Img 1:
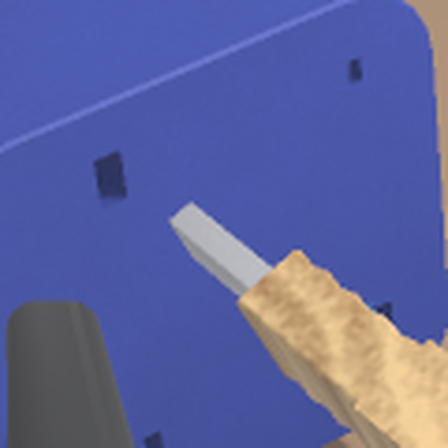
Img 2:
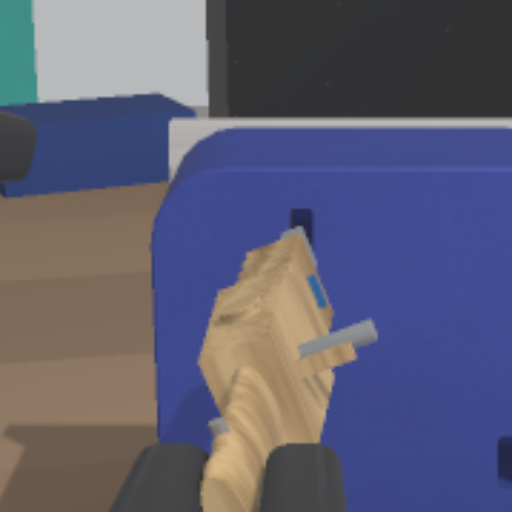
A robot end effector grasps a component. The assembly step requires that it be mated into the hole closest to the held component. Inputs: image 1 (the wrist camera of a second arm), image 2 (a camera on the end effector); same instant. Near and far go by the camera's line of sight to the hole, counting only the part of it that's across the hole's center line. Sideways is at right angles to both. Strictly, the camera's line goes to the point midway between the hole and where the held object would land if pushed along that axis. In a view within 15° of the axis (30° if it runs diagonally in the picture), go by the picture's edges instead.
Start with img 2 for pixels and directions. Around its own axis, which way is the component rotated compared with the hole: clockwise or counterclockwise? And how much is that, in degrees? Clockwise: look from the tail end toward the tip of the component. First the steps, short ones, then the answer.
Across its tip, its midline runs from (289, 252) to (309, 244)
Matched to the hole, that would run from (288, 248) to (310, 248)
So it's rolled about 22° counterclockwise
Final answer: 22° counterclockwise
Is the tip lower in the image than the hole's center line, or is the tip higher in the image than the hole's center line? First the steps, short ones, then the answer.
Tip at (299, 248), hole at (301, 229)
Gap along the axis ≈ 14.4 mm
Pushed straight in, it lands at (302, 220)
Its miss has a component of 9.7 px up in the image
Scale that way ≈ 7.21 px/mm
Offset = 9.7 / 7.21 = 1.3 mm
Final answer: higher
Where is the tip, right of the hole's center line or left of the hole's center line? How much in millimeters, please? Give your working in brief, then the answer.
Tip at (299, 248), hole at (301, 229)
Gap along the axis ≈ 14.4 mm
Pushed straight in, it lands at (302, 220)
Its miss has a component of 1.4 px right
Scale that way ≈ 7.43 px/mm
Offset = 1.4 / 7.43 = 0.2 mm
Final answer: 0.2 mm right
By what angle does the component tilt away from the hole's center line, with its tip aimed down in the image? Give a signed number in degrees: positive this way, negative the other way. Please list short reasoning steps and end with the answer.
Tip at (299, 248)
50 mm back along its center line: (264, 381)
If it were straight, that would be at (284, 382)
The difference has a component of 0.5 px up in the image
At about 9.58 px/mm, that's 0.5 / 9.58 = 0.1 mm
Its tail end leans asin(0.1 / 50) = 0° that way
Final answer: 0
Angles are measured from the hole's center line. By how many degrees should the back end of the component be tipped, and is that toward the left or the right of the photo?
2°, toward the right.
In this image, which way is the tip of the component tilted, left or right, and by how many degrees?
Right, 2 degrees
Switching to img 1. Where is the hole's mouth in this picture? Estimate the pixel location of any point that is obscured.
(110, 180)
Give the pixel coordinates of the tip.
(191, 229)
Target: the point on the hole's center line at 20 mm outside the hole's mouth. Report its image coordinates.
(226, 268)
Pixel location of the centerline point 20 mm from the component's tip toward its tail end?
(314, 332)
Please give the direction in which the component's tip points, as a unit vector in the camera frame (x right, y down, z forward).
[-0.44, -0.40, 0.80]
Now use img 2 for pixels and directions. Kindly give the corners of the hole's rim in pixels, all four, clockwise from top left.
(290, 209), (312, 209), (312, 250), (290, 250)
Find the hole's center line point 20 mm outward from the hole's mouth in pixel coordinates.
(296, 270)
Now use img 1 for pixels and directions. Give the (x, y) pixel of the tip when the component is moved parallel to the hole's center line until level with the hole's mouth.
(110, 167)
